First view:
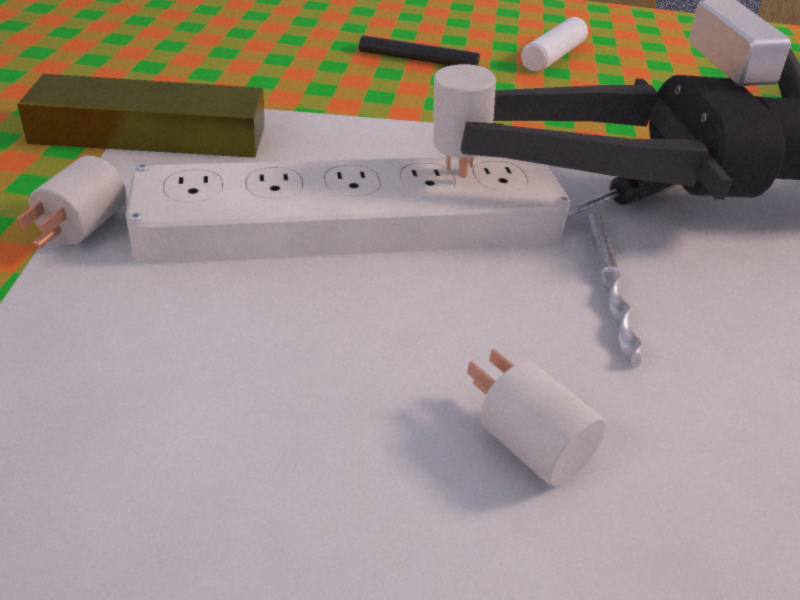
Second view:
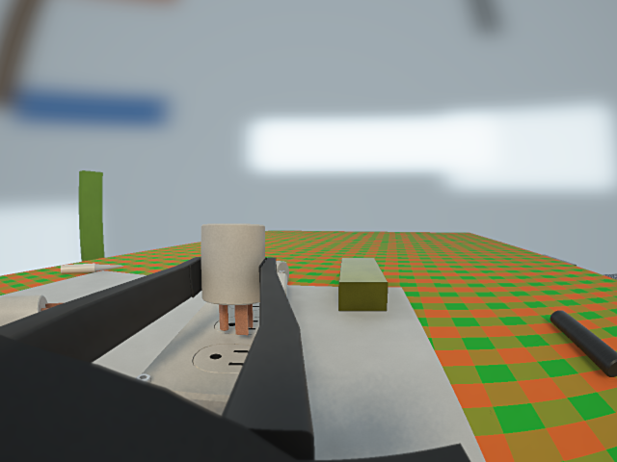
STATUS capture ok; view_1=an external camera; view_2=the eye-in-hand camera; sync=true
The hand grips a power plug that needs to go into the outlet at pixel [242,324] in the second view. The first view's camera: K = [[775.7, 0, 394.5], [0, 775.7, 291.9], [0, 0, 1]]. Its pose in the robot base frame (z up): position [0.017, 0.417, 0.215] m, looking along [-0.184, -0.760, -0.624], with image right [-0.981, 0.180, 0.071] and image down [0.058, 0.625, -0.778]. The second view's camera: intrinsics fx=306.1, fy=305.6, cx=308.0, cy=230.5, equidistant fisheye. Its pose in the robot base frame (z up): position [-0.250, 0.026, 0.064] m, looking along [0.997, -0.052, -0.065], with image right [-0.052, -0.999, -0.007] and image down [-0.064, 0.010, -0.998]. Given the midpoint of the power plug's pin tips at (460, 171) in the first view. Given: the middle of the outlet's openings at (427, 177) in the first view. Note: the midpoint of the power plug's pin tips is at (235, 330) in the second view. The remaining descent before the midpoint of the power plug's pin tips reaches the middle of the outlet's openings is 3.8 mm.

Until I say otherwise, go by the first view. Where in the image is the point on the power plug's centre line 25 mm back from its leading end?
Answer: (462, 129)
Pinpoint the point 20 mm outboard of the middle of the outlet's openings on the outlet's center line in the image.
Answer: (431, 145)
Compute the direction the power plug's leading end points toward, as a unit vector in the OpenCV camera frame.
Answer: [0.02, 0.78, 0.63]
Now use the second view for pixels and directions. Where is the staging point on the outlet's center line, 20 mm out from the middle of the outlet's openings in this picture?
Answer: (240, 291)
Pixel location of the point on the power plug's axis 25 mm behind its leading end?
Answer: (233, 283)
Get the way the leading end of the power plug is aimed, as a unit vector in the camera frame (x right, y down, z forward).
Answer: [0.00, 1.00, -0.02]
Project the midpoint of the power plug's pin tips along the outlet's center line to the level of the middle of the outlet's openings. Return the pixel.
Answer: (235, 337)
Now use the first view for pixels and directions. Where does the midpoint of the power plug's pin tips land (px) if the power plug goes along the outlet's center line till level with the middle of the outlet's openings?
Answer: (460, 176)
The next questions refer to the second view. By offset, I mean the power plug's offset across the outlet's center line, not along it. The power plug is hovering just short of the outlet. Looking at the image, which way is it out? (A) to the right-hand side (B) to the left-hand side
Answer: B
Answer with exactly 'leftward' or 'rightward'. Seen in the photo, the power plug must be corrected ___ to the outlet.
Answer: rightward
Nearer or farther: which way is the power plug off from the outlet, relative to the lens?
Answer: Nearer
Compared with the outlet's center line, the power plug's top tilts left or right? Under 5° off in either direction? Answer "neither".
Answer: neither
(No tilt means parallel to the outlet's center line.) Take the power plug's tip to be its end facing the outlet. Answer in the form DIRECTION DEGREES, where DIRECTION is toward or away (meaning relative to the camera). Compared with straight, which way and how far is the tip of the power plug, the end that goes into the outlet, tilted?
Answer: toward 5
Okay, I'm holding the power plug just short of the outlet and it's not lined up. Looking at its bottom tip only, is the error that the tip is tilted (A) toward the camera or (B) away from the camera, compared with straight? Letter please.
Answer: A
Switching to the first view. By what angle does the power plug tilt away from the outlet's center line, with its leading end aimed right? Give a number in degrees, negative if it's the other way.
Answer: 5
